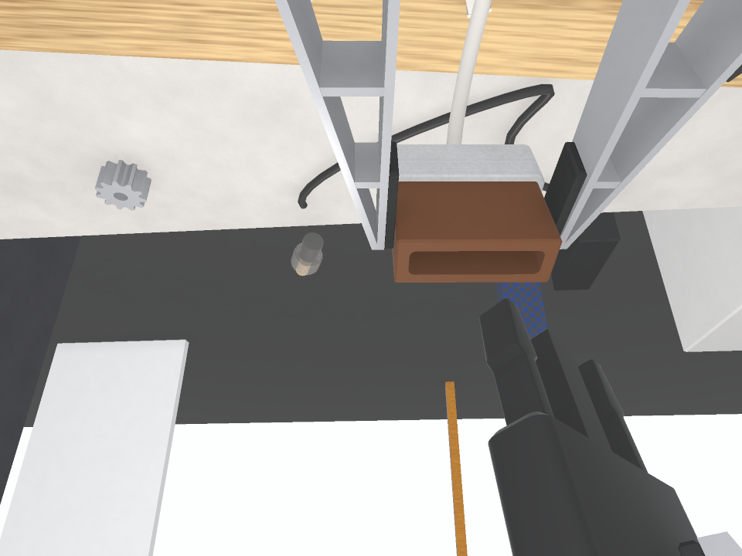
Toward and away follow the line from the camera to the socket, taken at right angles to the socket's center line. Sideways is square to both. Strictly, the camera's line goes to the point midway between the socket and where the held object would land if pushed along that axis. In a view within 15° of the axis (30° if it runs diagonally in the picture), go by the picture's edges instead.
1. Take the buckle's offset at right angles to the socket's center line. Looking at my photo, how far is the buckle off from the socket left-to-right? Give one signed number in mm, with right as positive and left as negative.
+7.0 mm
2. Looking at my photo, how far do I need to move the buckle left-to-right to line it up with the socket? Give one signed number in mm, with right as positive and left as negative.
-7.0 mm
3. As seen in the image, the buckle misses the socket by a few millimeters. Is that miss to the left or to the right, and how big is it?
To the right, 7.0 mm
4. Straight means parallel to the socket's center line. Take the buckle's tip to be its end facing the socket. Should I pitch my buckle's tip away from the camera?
No.
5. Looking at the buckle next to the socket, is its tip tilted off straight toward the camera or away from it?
Its tip is tilted off away from the camera.
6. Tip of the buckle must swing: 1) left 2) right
2
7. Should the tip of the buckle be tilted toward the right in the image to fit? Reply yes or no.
yes
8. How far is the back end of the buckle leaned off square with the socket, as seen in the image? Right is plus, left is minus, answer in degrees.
1.7°
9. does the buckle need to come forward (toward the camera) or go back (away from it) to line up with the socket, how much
back, 9.7 mm
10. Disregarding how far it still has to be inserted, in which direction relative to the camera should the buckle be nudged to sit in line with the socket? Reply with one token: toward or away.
away
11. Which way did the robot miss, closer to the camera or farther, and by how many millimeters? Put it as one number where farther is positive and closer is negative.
-9.7 mm
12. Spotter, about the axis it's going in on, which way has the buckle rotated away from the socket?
Clockwise
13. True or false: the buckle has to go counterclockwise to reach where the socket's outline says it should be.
True.
